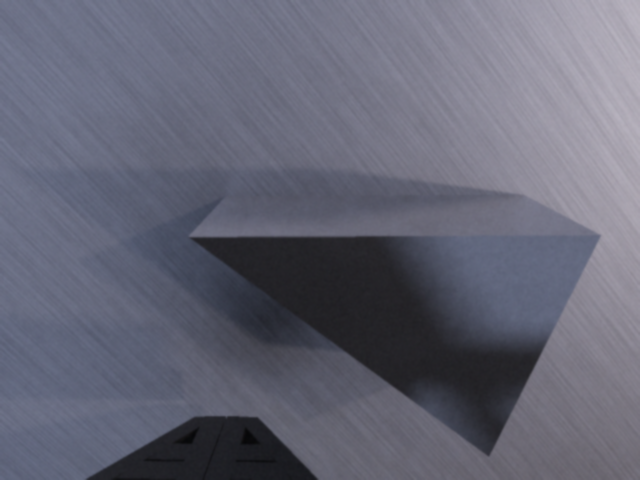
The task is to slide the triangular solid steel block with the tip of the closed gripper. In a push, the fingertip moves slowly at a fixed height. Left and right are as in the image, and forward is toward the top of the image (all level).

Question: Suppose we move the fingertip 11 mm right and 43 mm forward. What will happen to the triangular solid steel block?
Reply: It slides, and turns clockwise by about 50° (seen from above).
